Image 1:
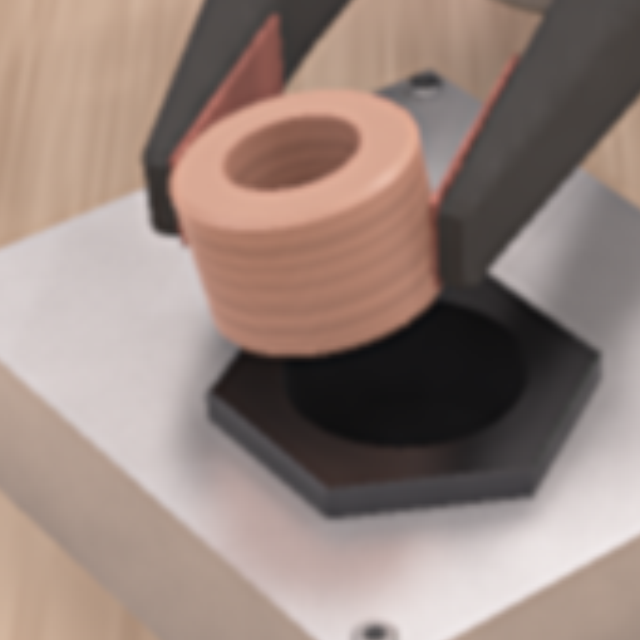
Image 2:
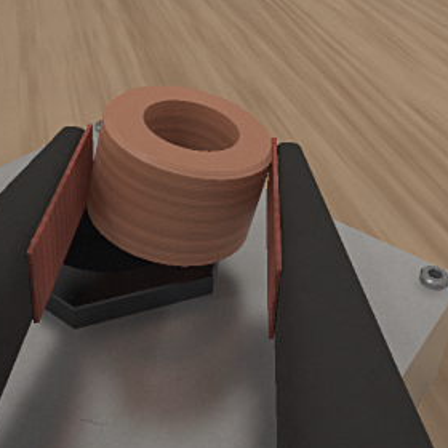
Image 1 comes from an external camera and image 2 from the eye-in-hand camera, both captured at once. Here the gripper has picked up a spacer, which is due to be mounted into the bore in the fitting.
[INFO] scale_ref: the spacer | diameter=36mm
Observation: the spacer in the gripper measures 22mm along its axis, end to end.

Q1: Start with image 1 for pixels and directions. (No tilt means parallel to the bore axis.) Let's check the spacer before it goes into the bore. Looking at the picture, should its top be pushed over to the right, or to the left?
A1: Right
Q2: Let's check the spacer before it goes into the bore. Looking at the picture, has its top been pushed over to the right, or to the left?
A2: Left
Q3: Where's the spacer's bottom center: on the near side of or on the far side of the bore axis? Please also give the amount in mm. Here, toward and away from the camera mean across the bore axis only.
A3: 11 mm to the far side
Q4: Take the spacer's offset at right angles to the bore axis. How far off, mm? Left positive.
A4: 10 mm
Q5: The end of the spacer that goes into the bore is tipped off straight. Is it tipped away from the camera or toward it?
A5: toward
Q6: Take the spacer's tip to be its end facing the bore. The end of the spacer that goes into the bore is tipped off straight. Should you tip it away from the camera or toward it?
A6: away
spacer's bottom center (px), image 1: (329, 282)
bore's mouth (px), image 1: (405, 370)
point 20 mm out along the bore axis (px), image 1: (400, 256)
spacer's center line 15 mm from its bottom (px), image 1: (304, 194)
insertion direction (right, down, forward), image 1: [-0.02, 0.70, 0.71]
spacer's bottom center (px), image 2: (169, 209)
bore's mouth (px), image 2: (113, 219)
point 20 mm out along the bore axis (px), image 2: (112, 145)
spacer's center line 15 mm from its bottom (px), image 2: (184, 152)
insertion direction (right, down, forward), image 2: [-0.07, 0.89, 0.46]
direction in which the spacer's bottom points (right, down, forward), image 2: [-0.26, 0.86, 0.43]
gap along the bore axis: 9 mm
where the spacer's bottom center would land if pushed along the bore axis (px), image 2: (168, 240)
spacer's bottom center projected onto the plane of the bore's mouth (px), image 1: (332, 329)
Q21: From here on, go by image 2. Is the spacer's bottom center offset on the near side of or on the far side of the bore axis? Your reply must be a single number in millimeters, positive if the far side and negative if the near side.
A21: -8
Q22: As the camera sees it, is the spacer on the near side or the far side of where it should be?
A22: the near side
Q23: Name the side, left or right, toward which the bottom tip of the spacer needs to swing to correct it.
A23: right
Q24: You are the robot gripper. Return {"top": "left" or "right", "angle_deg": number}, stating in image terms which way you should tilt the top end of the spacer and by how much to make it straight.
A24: {"top": "left", "angle_deg": 11}
